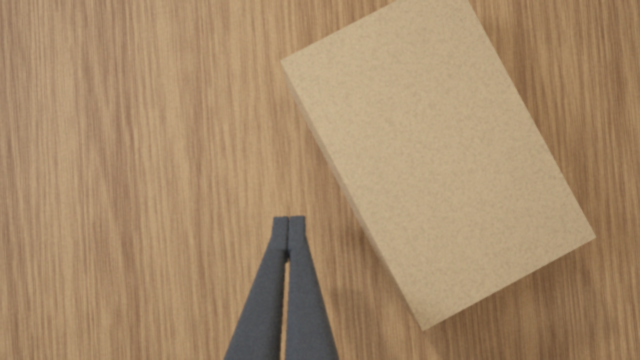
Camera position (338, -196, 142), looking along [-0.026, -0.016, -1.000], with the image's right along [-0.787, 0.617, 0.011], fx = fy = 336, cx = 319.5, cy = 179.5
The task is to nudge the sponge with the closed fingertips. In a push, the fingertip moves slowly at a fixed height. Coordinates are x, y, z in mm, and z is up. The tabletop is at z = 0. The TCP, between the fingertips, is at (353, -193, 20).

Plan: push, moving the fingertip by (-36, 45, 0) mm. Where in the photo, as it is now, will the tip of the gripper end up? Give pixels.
(445, 259)

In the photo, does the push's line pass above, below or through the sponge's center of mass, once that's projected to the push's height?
Below it

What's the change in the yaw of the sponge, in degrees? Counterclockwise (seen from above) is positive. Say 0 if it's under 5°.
23

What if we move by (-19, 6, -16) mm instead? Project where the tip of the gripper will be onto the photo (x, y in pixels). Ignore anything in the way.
(337, 201)

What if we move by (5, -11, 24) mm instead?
(246, 212)
